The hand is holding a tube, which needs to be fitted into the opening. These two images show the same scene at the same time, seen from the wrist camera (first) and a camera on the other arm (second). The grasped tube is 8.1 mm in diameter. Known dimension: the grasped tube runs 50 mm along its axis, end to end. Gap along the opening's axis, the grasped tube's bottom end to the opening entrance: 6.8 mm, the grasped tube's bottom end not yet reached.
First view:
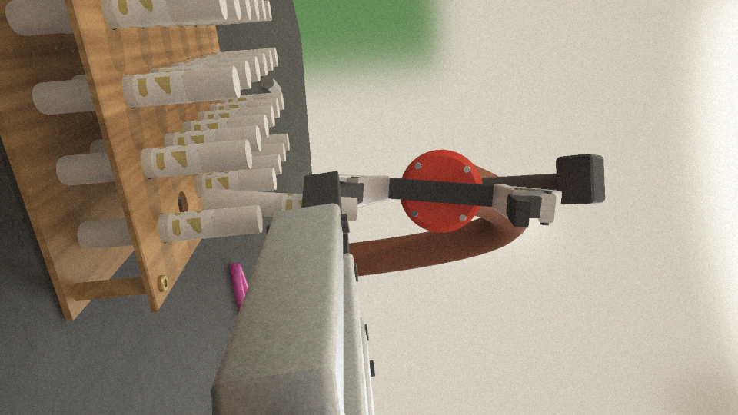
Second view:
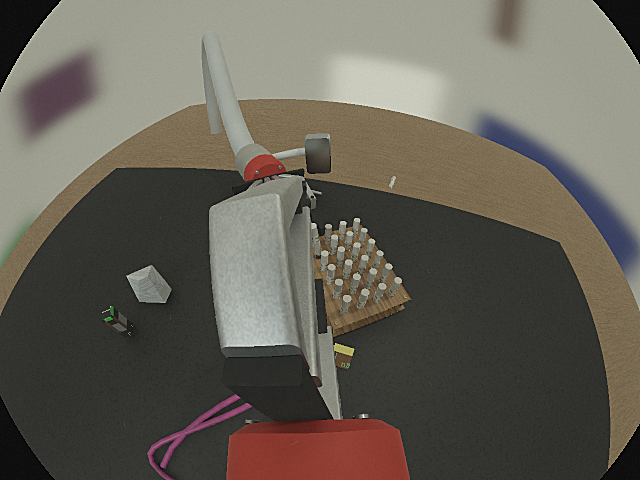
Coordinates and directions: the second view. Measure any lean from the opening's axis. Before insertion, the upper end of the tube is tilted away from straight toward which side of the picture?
Left

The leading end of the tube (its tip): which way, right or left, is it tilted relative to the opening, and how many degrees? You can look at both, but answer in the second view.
Right, 9°

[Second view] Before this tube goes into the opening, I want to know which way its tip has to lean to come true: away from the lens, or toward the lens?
Toward the lens
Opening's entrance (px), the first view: (183, 204)
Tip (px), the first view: (204, 200)
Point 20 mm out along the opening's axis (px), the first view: (244, 198)
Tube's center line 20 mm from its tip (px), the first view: (266, 204)
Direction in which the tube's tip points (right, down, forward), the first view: [-0.98, -0.06, -0.16]
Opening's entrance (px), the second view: (318, 256)
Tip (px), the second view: (318, 252)
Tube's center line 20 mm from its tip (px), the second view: (316, 243)
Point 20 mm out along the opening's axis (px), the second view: (318, 245)
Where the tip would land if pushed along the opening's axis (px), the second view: (318, 256)
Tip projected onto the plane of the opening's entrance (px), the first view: (182, 202)

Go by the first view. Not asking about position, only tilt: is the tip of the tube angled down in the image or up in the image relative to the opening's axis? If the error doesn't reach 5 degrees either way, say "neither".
Up

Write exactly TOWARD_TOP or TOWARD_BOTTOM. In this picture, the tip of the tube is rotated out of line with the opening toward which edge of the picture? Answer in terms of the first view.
TOWARD_TOP
